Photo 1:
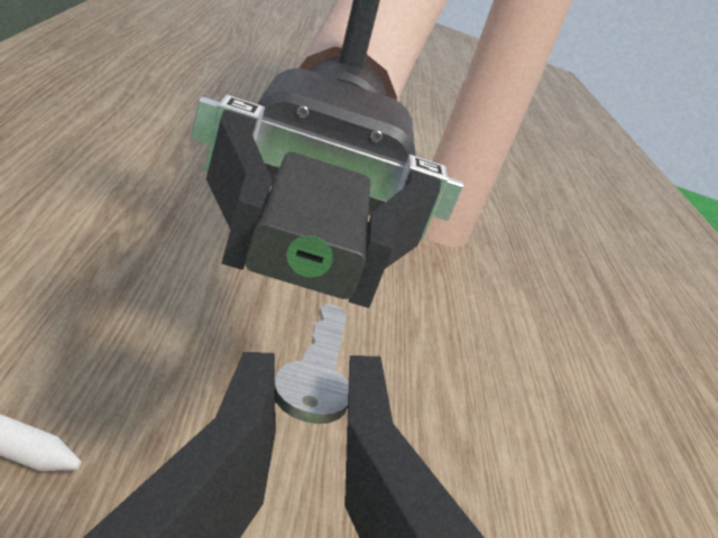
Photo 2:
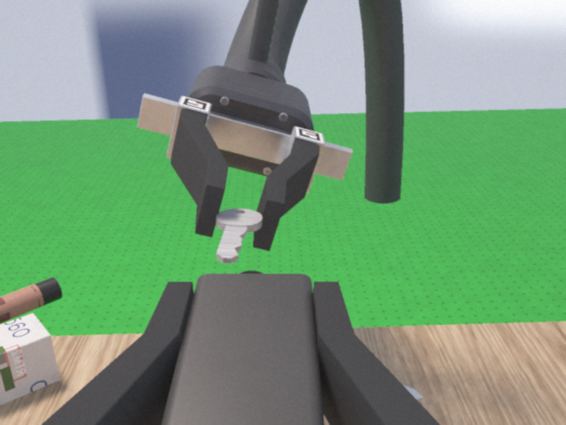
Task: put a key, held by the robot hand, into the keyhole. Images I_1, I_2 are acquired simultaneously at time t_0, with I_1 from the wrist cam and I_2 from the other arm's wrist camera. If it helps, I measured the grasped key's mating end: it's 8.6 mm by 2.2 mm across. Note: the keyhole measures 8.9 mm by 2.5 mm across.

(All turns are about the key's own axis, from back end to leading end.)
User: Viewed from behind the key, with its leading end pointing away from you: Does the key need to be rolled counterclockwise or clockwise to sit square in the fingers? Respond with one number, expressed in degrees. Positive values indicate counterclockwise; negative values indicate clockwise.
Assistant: 13

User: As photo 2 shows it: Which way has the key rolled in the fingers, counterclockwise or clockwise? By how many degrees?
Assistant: counterclockwise, 13°

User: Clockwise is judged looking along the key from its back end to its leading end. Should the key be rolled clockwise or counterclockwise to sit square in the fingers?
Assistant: counterclockwise
